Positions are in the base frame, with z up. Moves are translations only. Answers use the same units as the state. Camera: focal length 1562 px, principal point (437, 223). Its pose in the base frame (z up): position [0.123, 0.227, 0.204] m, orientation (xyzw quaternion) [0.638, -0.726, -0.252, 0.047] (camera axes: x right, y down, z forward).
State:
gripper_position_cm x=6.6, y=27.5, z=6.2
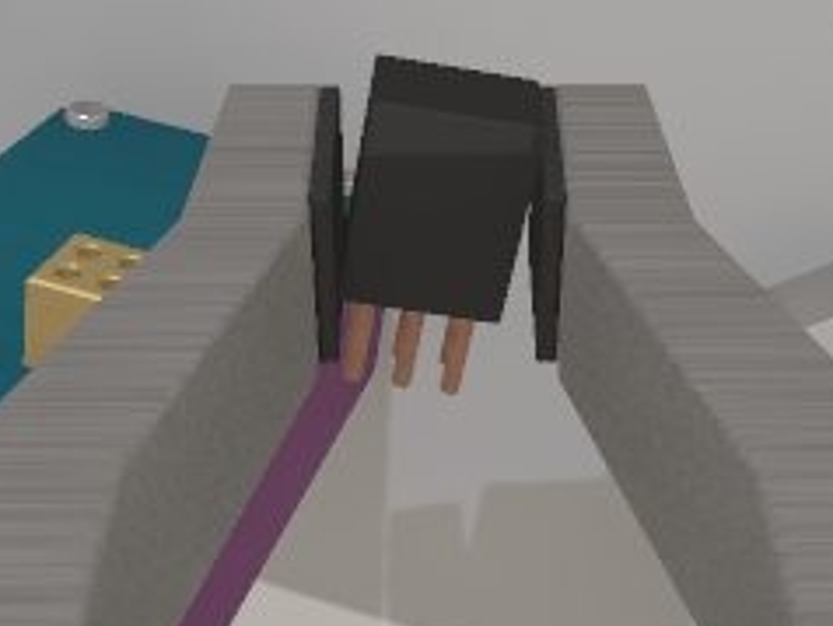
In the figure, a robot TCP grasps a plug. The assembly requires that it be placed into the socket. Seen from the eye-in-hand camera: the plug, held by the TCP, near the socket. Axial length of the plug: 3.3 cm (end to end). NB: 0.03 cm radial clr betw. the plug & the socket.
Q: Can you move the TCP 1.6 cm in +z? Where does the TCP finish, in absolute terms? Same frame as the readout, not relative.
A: x=6.6, y=27.5, z=7.8
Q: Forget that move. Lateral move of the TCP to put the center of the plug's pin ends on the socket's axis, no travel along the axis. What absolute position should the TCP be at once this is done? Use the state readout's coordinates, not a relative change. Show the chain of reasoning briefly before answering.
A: Now at x=6.6, y=27.5, z=6.2
Move by x=1.2, y=3.2, z=-0.6
x: 6.6 + 1.2 = 7.8
y: 27.5 + 3.2 = 30.7
z: 6.2 - 0.6 = 5.6
So: x=7.8, y=30.7, z=5.6
